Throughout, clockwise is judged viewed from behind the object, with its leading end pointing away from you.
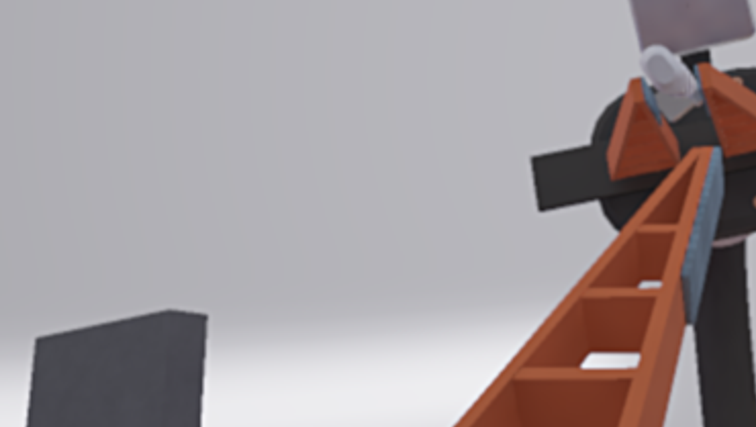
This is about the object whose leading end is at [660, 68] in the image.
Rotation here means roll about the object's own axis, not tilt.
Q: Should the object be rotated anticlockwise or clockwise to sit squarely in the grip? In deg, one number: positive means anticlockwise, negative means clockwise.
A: 28
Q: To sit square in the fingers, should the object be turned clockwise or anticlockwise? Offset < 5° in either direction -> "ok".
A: anticlockwise
